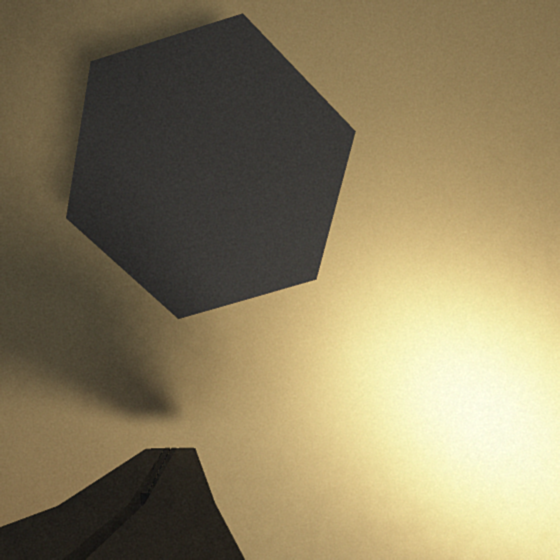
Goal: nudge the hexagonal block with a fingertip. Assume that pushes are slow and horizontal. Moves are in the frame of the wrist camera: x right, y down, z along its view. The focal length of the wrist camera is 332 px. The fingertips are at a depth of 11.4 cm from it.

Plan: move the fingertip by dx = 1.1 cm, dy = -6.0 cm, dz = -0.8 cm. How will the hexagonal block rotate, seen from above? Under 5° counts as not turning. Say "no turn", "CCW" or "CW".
no turn

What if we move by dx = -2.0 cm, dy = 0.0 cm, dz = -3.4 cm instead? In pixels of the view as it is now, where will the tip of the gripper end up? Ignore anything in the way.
(44, 525)
